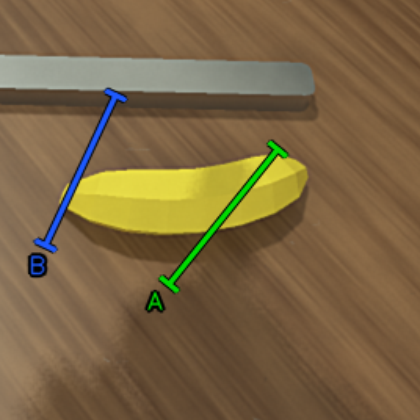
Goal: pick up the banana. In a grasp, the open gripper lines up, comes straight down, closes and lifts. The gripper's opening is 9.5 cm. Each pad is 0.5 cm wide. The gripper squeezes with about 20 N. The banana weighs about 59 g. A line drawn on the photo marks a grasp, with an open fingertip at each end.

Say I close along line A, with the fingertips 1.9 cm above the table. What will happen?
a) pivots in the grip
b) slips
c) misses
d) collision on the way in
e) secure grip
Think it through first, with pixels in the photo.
Open fingertips: (169, 284) and (277, 149)
Way in: clear.
The fingers overlap it by 1.0 cm from their tips.
They meet a corner or a slope.
That's too steep for friction to hold.
Answer: b
